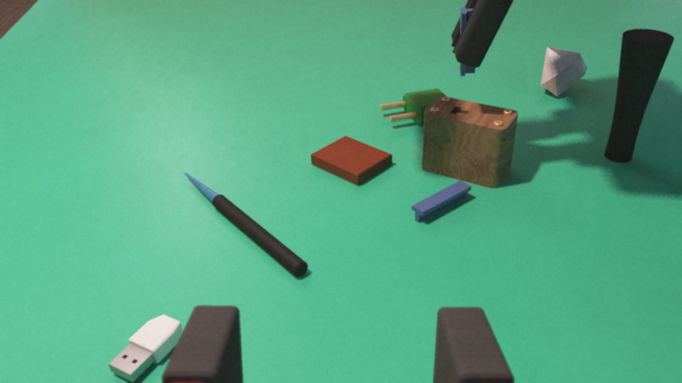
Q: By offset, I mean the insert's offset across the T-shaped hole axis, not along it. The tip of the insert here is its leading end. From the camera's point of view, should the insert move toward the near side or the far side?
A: Toward the near side.

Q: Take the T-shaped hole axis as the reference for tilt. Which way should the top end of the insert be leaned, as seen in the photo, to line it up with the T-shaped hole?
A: Right

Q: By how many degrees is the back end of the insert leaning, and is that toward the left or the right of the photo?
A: 3°, toward the left.

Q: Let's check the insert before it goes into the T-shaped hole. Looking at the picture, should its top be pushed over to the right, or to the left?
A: Right

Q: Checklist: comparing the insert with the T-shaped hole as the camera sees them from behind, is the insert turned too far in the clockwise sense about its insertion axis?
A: No

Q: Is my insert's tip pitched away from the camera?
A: Yes.

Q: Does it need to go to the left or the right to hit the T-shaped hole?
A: left
